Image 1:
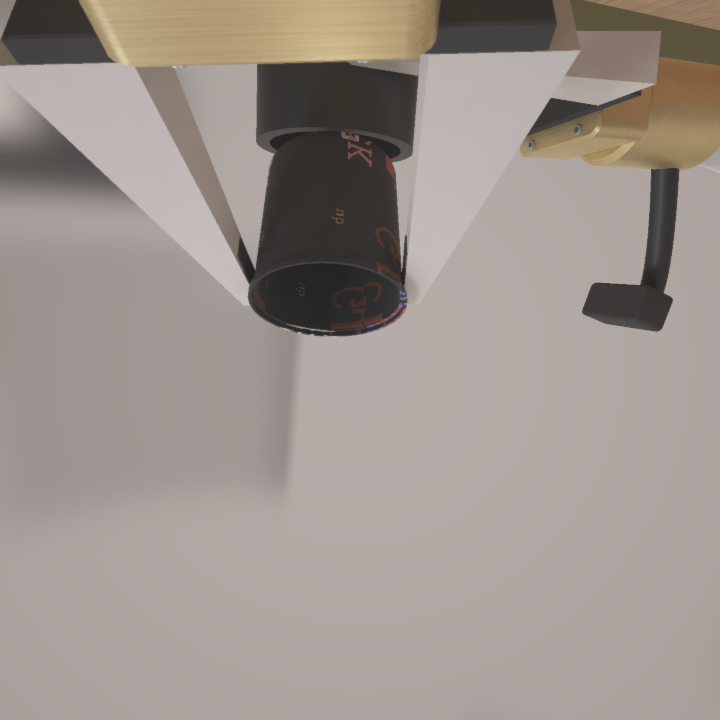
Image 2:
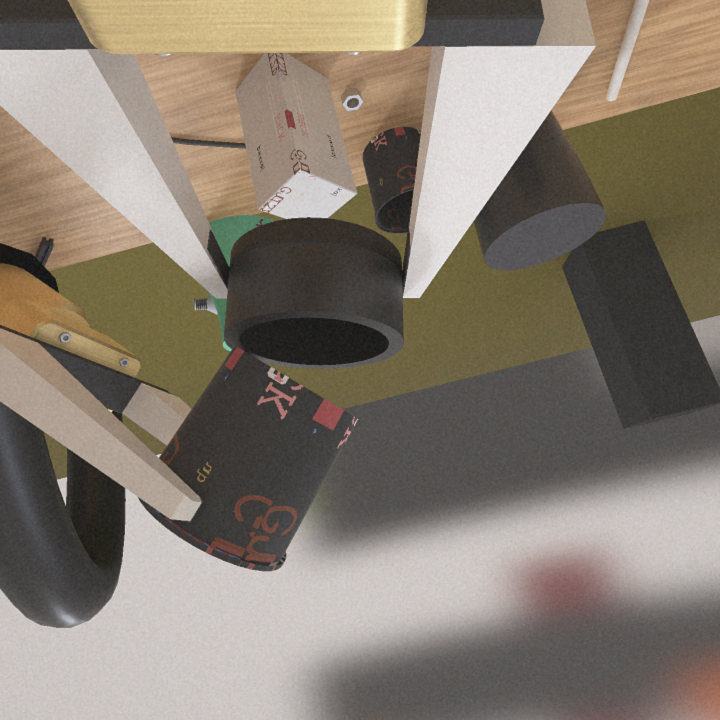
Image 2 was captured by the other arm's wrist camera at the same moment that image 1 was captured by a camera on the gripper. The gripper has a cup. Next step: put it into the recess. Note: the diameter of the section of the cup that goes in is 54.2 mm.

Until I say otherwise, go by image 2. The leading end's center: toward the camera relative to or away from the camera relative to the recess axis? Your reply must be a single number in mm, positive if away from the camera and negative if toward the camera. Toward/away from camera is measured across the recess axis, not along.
3.5
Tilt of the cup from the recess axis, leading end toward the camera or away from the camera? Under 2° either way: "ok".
toward
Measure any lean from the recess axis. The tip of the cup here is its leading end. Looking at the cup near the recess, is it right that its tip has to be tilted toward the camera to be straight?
No
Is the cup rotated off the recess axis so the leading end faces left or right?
right
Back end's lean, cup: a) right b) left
b
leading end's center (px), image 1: [332, 180]
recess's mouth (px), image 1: [335, 149]
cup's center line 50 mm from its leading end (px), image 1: [328, 282]
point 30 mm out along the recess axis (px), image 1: [332, 219]
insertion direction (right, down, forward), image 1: [0.05, -0.98, -0.18]
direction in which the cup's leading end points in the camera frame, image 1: [0.01, -0.93, 0.36]
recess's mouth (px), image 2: [315, 344]
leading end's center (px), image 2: [297, 382]
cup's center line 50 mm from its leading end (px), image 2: [226, 498]
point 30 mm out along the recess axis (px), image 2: [312, 422]
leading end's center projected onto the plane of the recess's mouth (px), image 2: [298, 347]
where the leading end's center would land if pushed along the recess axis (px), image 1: [334, 145]
